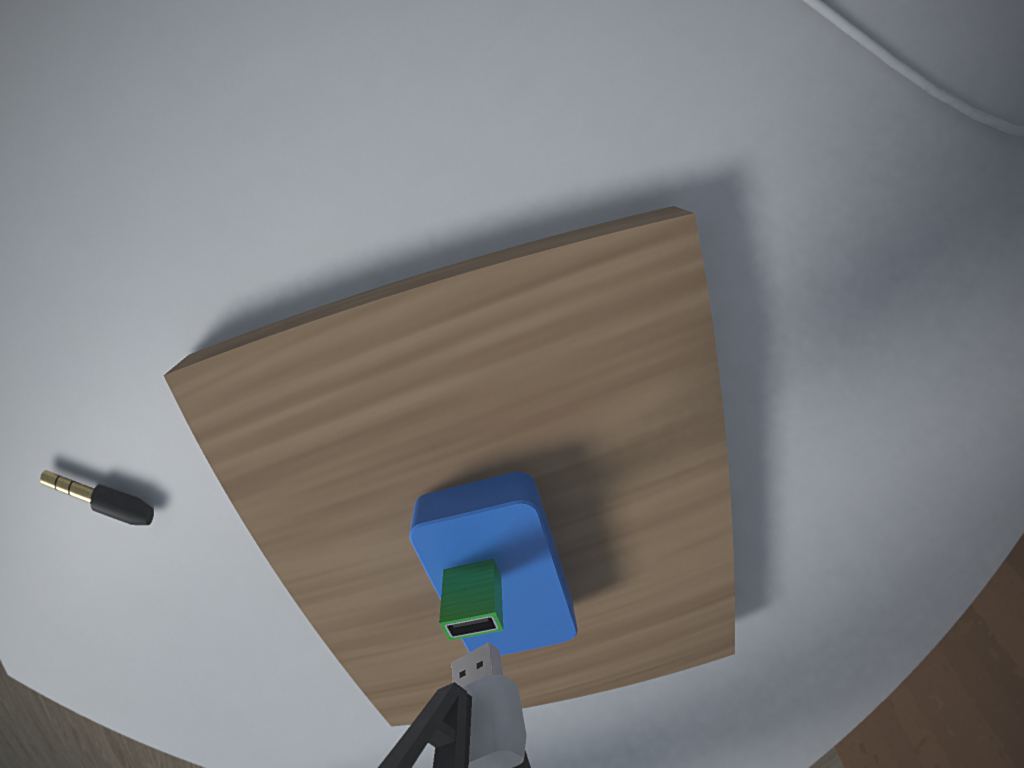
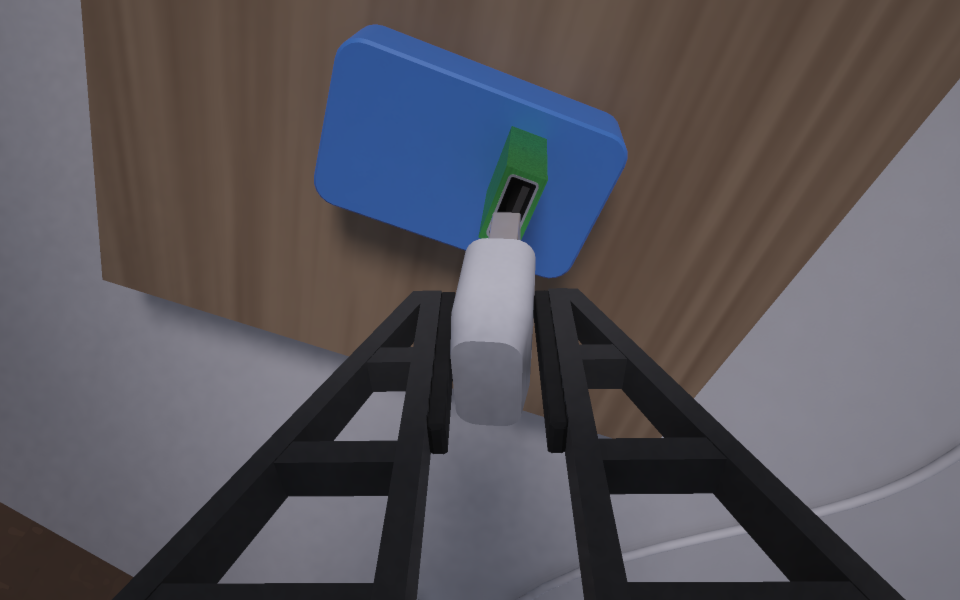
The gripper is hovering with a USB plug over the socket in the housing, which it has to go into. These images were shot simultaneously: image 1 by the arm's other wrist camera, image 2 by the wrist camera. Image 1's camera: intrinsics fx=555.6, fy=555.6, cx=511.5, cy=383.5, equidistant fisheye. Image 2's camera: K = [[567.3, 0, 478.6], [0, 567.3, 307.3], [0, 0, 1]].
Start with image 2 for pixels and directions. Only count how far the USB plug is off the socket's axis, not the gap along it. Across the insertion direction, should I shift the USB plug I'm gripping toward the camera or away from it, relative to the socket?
I should shift it toward the camera.

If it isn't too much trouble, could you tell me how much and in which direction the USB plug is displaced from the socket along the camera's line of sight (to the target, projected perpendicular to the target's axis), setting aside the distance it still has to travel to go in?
1.1 mm away from the camera

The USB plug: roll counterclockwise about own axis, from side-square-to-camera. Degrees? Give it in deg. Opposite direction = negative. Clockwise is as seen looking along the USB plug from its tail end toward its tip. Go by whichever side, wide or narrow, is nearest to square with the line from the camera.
7

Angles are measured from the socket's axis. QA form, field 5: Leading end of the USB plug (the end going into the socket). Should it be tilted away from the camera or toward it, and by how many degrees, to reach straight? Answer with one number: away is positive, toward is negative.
5°

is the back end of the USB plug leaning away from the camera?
yes

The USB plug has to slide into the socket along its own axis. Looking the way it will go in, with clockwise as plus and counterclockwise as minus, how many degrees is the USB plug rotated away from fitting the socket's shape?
-21°

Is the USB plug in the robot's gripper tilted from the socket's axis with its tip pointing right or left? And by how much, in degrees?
Right, 1°
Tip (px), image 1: (475, 655)
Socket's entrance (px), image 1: (471, 627)
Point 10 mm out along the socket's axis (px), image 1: (471, 656)
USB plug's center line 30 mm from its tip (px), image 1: (486, 758)
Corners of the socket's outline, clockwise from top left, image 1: (446, 625), (491, 616), (496, 628), (452, 636)
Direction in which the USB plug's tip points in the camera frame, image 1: [-0.12, -0.38, 0.92]
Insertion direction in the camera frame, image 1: [-0.04, -0.41, 0.91]
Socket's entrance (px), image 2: (511, 210)
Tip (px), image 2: (506, 242)
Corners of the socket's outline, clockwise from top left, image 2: (511, 176), (536, 185), (511, 242), (488, 233)
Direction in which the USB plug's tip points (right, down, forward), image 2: [0.11, -0.65, 0.76]
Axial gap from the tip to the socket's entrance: 10.1 mm
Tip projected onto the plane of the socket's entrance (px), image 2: (509, 215)
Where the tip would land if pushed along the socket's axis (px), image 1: (475, 626)
